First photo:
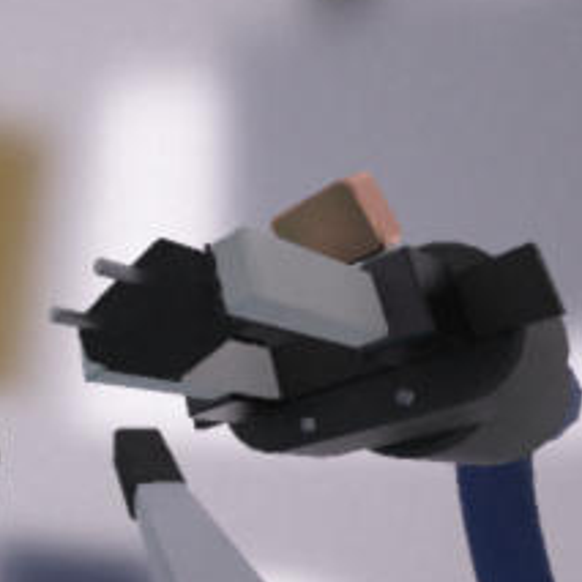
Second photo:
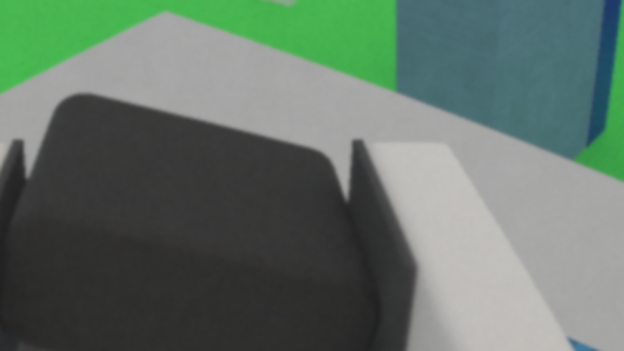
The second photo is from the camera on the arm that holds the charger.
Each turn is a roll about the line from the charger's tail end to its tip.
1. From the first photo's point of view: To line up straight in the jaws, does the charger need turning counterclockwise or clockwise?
clockwise
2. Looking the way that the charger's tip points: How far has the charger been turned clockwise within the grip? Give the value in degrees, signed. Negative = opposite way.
+15
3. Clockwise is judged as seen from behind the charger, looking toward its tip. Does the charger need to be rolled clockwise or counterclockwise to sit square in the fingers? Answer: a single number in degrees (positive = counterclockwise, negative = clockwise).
+15
